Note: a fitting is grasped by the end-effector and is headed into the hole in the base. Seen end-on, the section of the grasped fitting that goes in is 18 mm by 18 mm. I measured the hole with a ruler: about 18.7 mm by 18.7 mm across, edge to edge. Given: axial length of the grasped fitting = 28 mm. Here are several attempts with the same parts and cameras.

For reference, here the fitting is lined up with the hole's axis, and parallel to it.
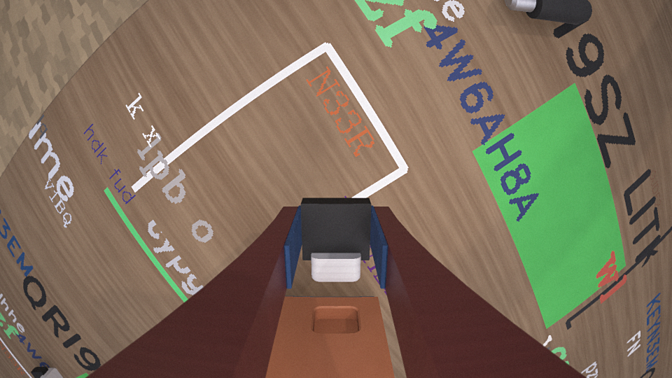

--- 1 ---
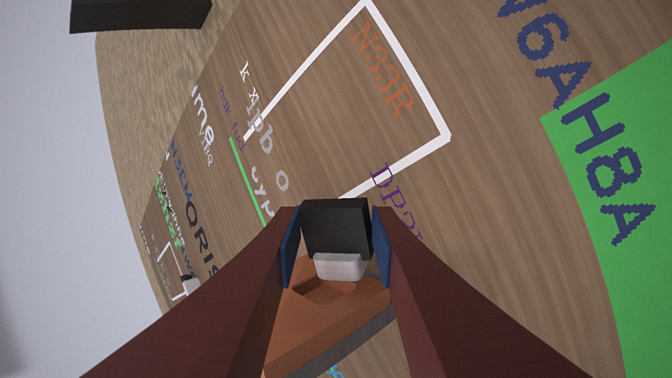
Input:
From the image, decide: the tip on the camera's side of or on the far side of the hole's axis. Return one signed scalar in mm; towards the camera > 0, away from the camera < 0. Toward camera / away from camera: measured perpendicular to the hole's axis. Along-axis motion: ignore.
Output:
-4.8
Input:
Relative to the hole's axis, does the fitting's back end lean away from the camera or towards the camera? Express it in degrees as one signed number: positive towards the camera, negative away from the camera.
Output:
7
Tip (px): (345, 267)

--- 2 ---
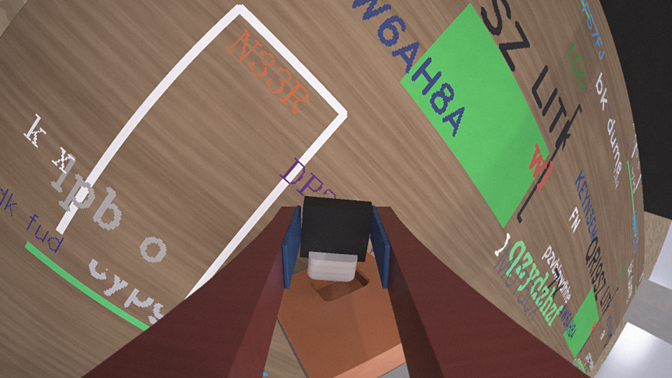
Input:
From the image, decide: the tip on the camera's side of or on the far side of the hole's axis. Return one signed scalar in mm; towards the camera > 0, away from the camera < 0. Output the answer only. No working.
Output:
-4.8
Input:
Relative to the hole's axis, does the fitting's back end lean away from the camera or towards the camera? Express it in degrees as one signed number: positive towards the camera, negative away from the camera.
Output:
7
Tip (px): (330, 267)

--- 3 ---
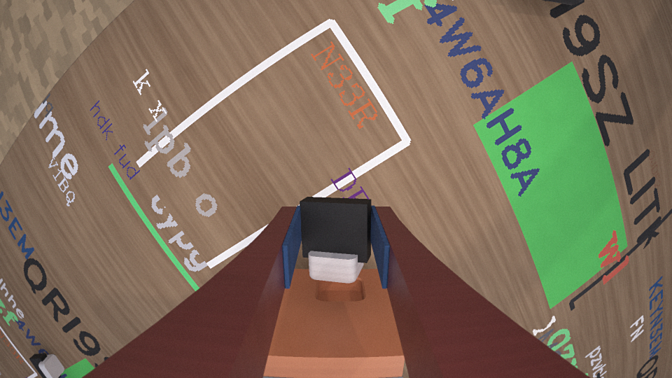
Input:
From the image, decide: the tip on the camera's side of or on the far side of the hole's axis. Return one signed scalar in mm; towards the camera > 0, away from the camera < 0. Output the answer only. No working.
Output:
5.4
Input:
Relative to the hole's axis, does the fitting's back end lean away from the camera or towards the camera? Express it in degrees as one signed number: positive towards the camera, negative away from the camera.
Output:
-2
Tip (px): (337, 271)

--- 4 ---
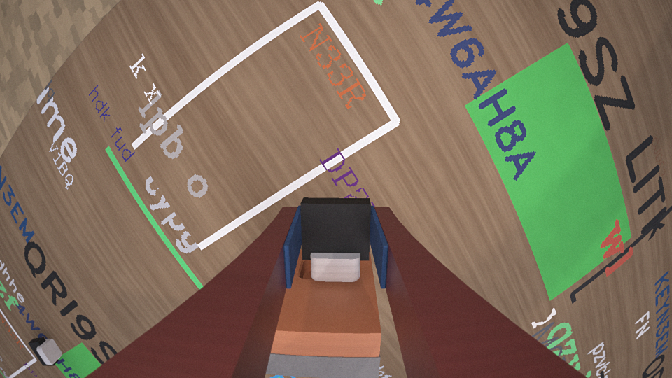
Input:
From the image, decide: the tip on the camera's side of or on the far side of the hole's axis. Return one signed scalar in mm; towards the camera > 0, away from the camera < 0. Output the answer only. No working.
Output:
5.7
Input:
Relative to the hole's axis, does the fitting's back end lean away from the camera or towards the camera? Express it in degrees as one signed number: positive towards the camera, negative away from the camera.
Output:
0
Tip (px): (336, 271)

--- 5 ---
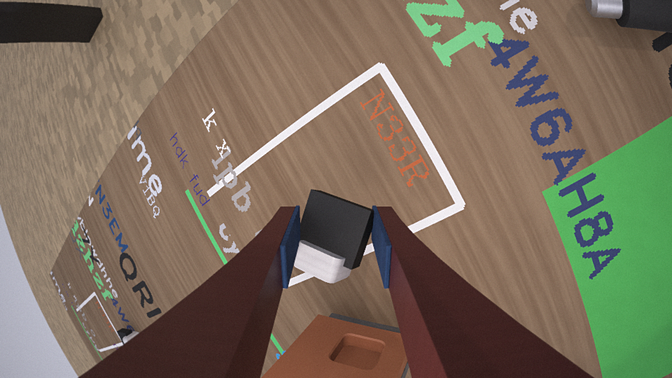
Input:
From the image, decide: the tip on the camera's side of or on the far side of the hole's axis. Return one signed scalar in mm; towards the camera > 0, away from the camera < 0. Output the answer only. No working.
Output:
-5.4
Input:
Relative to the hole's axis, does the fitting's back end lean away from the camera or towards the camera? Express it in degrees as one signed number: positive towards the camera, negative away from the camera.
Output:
-10
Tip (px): (321, 271)

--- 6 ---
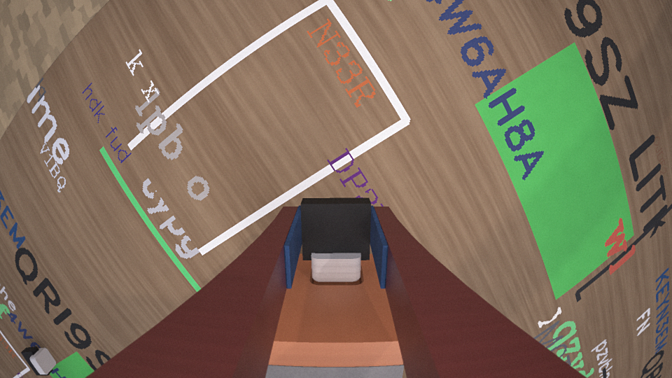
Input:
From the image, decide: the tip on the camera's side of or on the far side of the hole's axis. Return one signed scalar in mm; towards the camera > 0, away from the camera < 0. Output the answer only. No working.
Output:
0.0
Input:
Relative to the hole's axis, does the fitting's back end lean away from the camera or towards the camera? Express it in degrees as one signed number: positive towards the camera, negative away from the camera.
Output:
0
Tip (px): (336, 271)

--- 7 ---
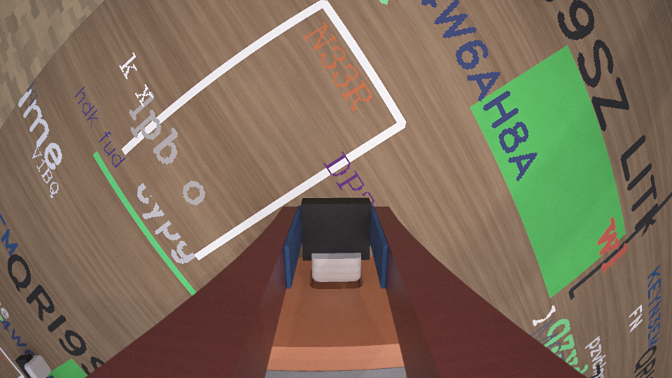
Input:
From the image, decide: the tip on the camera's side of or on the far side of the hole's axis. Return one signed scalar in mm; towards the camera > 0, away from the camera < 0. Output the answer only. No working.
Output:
0.0
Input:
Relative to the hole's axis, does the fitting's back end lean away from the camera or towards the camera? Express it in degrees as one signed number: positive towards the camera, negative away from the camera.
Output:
0
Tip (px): (335, 271)
